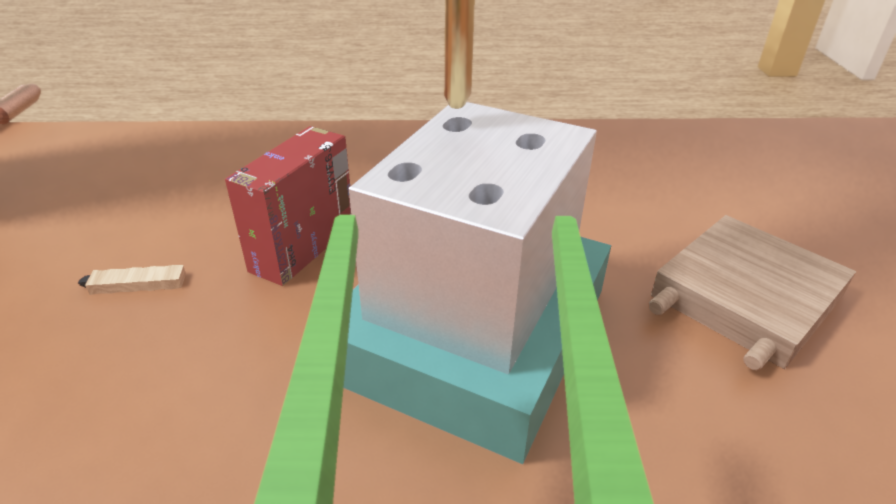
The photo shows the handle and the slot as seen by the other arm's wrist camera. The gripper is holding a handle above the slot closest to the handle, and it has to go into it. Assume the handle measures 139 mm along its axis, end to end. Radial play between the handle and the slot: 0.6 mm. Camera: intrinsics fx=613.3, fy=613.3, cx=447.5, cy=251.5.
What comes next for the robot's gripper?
It's lined up and straight, so slide it straight in.
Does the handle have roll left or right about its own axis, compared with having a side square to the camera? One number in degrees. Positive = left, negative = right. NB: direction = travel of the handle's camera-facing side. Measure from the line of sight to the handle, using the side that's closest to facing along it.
25
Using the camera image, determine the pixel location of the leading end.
(457, 104)
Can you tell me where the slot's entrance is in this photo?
(457, 124)
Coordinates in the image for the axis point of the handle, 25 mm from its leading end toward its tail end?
(459, 29)
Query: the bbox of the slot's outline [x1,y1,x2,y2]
[442, 117, 472, 132]
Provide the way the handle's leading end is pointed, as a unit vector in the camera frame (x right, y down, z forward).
[-0.01, 0.79, 0.61]
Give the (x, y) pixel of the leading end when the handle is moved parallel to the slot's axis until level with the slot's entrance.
(457, 124)
